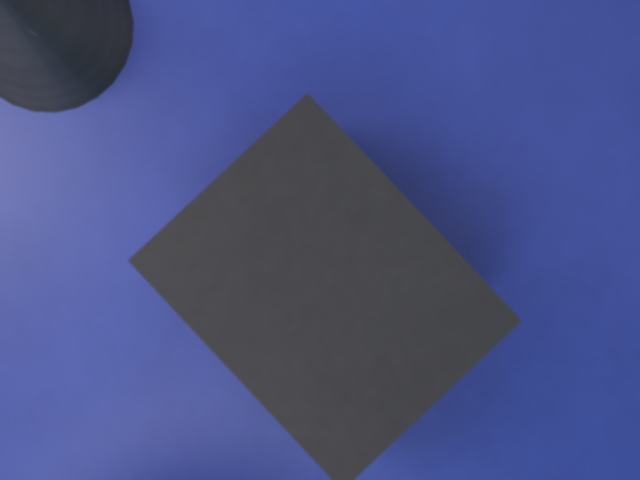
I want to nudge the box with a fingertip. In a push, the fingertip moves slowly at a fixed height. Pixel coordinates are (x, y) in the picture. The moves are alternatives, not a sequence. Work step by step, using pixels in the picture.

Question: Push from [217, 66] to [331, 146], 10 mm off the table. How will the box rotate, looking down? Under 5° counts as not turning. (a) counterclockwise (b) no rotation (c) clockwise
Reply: Center of mass: [324, 285]
Looking along the push, its line passes 46 mm left of the center of mass.
Pushing on the left turns it clockwise.
Answer: c

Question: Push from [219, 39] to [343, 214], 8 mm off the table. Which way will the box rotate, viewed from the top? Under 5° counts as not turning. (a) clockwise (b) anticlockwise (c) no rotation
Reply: Center of mass: [324, 285]
Looking along the push, its line passes 22 mm left of the center of mass.
Pushing on the left turns it clockwise.
Answer: a
